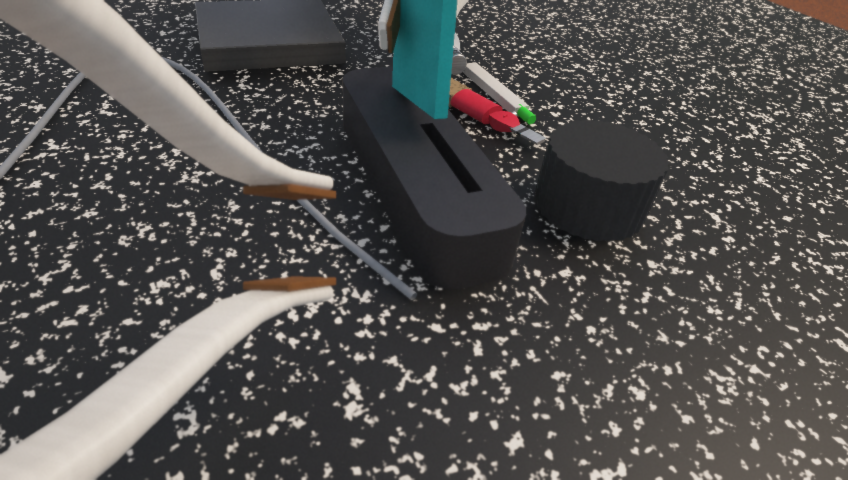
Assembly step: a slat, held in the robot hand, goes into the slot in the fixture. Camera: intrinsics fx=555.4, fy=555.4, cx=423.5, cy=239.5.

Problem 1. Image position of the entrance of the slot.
(448, 155)
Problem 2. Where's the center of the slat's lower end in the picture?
(417, 101)
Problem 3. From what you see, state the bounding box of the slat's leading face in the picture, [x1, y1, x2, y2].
[392, 86, 447, 119]
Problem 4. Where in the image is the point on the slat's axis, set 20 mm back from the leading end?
(420, 50)
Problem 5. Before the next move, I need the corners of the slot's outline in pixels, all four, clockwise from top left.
(419, 124), (432, 122), (482, 190), (467, 193)
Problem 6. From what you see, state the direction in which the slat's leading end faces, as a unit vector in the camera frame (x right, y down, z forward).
[-0.06, 0.87, 0.49]
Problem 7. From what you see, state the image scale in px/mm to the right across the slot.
2.7
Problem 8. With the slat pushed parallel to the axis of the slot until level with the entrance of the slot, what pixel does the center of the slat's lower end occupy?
(416, 112)
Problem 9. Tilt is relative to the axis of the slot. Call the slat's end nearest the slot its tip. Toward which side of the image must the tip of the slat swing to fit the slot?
Left
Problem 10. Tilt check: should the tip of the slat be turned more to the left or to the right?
left
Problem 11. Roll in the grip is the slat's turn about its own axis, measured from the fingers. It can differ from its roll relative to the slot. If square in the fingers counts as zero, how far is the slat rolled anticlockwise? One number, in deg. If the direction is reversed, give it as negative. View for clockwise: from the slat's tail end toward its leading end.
+29
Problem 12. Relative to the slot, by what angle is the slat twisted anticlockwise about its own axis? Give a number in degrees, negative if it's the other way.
+1
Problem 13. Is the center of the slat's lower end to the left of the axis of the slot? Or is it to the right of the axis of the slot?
left
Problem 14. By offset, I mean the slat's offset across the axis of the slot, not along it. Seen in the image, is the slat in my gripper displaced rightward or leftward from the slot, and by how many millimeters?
Leftward, 14 mm
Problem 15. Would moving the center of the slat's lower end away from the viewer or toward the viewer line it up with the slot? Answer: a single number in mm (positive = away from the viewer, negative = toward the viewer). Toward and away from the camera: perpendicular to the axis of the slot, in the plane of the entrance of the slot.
-30
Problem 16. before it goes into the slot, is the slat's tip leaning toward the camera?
yes
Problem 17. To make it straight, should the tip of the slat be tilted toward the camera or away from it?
The tip should be tilted 11° away from the camera.
